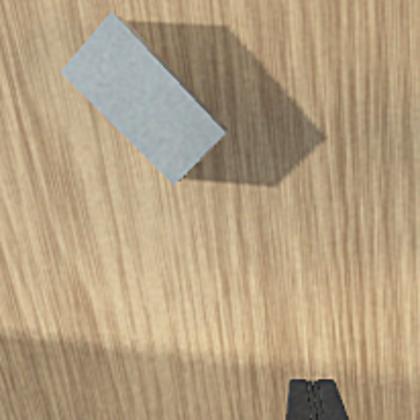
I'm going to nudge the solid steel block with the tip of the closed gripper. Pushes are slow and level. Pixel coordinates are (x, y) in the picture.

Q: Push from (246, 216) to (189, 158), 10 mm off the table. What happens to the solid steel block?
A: It slides along with almost no turn.
